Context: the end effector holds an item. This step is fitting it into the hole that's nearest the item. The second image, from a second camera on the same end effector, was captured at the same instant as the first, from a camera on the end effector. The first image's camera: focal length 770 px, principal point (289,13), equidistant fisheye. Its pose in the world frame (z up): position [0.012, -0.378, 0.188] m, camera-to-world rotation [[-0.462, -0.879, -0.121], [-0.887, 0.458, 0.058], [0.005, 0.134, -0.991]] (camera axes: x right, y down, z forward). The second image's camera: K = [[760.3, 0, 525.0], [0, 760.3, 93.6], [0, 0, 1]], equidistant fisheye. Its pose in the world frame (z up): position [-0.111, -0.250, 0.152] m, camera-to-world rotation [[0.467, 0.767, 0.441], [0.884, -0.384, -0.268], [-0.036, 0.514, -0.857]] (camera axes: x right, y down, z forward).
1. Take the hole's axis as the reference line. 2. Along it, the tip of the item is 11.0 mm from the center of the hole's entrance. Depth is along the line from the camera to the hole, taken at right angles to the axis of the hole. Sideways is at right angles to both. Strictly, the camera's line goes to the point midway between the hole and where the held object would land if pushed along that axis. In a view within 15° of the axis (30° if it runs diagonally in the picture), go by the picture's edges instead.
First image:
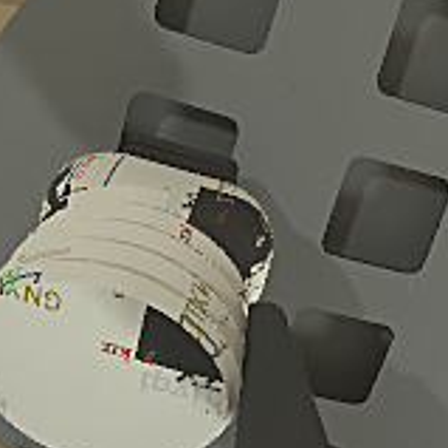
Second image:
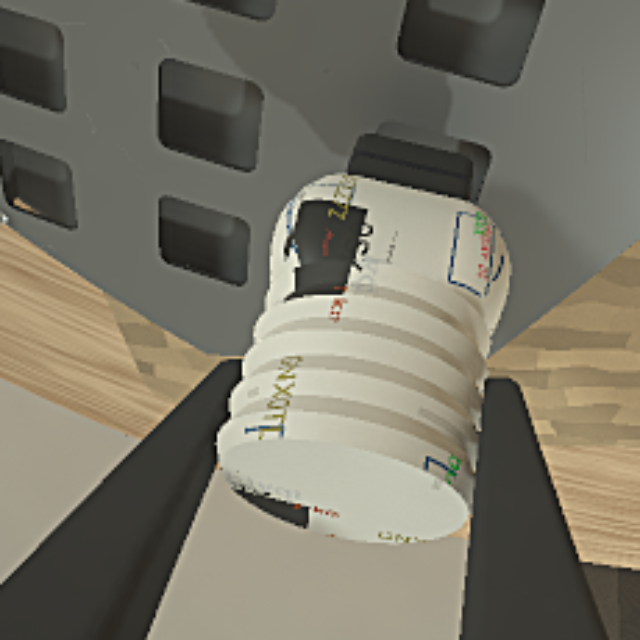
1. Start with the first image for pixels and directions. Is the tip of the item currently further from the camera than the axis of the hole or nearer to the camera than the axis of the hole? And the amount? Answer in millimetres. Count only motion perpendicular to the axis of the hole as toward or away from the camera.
further, 4.7 mm
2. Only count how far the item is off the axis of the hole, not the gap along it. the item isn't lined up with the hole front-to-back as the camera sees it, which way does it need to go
forward, toward the camera
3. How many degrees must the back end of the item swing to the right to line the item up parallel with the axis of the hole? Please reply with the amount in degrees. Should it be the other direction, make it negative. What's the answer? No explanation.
1
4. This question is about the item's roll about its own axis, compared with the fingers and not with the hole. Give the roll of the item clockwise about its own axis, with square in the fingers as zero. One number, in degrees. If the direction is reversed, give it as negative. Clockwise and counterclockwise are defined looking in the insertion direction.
14
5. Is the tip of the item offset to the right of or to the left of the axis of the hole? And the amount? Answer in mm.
right, 3.9 mm
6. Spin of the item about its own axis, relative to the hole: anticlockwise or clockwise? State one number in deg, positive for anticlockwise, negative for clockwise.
2
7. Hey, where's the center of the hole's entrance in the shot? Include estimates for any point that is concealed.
(173,156)
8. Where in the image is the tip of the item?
(175,195)
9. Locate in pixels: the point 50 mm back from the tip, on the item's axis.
(130,296)
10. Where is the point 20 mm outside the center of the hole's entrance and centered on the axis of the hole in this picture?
(160,184)
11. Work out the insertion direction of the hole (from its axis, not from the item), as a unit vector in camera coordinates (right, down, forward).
[0.00, -0.13, 0.99]
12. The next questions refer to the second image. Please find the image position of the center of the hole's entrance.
(425,178)
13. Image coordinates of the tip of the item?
(407,187)
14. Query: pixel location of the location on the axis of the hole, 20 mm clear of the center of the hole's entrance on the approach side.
(412,233)
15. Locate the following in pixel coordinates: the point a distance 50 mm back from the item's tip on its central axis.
(369,364)
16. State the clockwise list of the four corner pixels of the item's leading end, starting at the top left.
(361,130), (473,156), (450,238), (348,214)
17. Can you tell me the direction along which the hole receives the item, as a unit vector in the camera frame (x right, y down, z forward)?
[0.04, -0.51, 0.86]
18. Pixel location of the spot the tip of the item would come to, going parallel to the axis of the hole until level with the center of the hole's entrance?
(415,158)
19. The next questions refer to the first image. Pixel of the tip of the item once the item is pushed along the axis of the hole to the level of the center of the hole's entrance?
(181,179)
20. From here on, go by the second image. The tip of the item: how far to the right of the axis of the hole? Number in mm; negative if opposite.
-3.3
